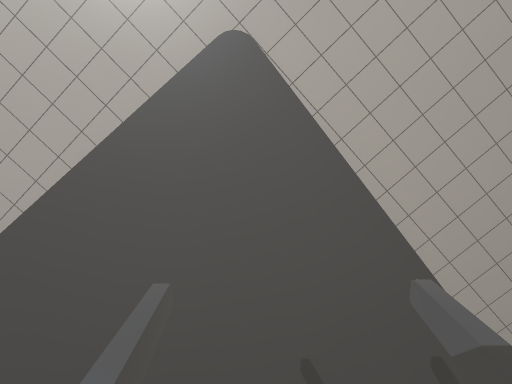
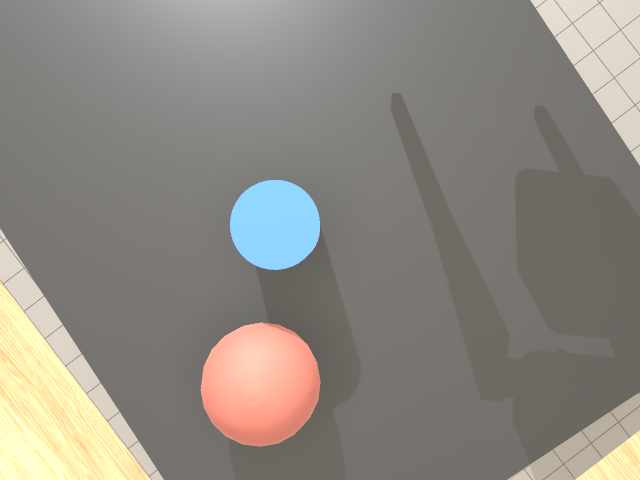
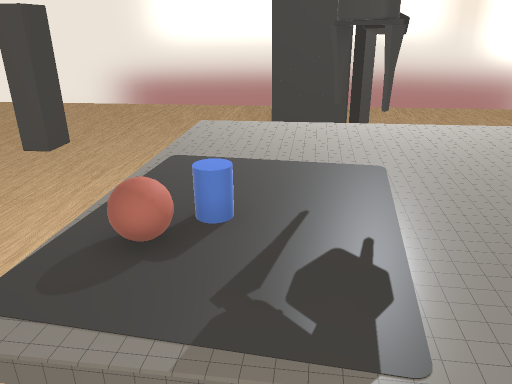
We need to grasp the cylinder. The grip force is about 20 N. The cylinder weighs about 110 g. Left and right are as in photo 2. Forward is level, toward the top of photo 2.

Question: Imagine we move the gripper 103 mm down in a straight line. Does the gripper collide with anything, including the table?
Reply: No.
